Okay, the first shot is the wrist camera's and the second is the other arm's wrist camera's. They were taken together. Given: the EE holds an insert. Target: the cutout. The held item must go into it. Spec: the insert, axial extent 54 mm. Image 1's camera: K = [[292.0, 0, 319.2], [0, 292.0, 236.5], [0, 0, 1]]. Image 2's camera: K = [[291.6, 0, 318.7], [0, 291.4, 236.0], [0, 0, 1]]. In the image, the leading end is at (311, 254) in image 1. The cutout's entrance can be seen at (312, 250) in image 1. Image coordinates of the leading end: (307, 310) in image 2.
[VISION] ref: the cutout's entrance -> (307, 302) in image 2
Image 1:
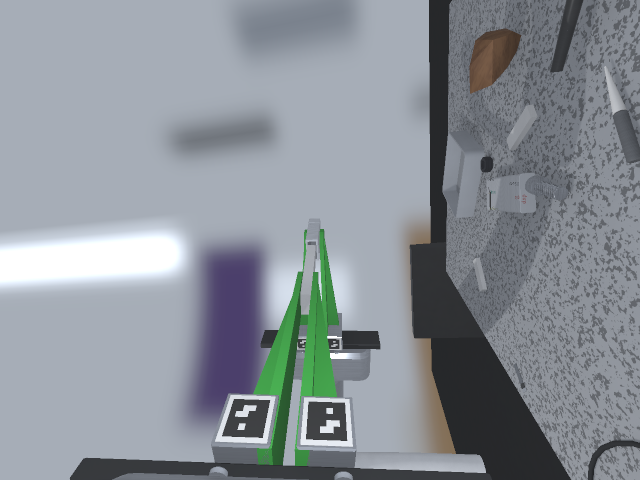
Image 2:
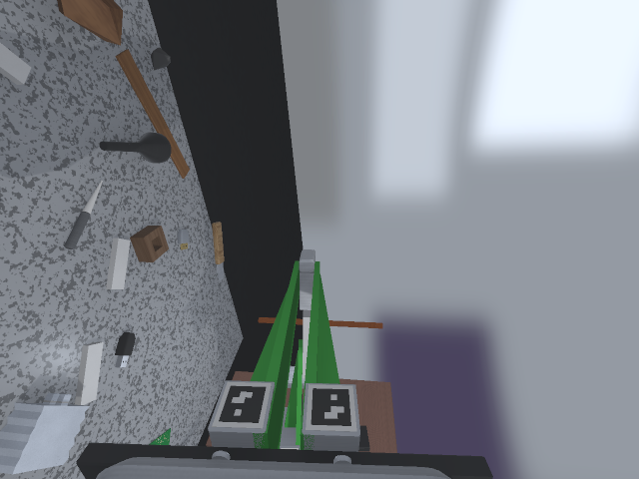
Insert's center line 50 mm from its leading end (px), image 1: (306, 300)
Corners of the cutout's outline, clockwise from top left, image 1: (307, 241), (316, 241), (317, 259), (308, 259)
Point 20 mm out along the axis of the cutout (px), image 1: (310, 266)
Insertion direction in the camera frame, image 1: [0.05, -0.53, 0.85]
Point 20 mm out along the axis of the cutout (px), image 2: (307, 326)
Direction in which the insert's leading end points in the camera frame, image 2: [0.03, -0.94, -0.33]
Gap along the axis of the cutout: 7 mm
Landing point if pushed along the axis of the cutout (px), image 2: (307, 301)
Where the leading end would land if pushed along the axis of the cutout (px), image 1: (312, 248)
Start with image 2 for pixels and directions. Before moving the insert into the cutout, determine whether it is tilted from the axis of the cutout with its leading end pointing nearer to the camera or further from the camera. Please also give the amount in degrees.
Nearer, 1°
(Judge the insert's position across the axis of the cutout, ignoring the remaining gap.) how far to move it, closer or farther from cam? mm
closer, 2 mm
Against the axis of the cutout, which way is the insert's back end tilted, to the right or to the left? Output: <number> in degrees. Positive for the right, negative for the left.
-1
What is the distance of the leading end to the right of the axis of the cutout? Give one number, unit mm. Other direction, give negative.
0
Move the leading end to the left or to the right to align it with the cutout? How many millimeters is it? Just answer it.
0 mm
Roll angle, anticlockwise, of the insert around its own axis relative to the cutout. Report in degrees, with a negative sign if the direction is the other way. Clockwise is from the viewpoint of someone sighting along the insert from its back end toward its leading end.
-3
